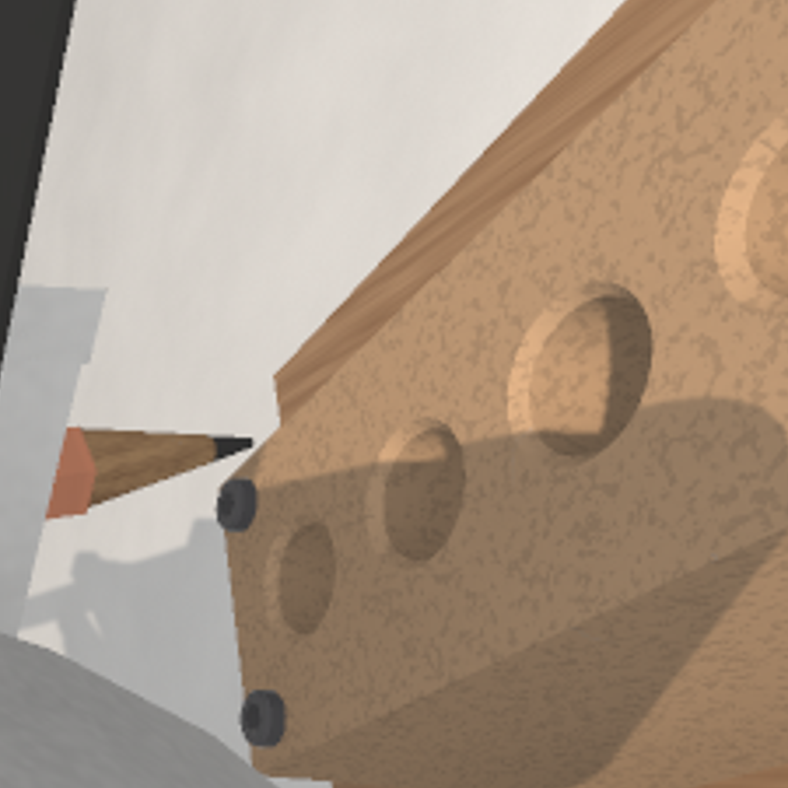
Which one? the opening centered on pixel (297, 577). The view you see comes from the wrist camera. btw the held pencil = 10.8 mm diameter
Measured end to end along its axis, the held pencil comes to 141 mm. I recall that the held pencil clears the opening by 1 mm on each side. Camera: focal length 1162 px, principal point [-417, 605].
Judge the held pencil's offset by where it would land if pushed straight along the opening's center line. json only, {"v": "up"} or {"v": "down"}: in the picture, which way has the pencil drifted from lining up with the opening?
{"v": "up"}
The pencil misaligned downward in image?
No
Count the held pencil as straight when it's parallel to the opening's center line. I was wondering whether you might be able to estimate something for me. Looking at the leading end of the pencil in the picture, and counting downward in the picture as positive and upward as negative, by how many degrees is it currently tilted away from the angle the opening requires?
-12°
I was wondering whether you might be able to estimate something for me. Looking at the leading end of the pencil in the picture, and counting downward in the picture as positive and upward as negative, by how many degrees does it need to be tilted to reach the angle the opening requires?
+12°
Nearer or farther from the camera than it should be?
nearer
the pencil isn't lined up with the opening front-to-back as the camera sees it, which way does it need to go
back, away from the camera
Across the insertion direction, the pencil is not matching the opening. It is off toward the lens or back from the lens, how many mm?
Toward the lens, 4.7 mm.
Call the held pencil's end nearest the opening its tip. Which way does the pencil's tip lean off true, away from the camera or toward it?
Away
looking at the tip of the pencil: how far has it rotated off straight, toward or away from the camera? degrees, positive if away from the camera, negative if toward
+10°
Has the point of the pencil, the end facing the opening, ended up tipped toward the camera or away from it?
Away from it
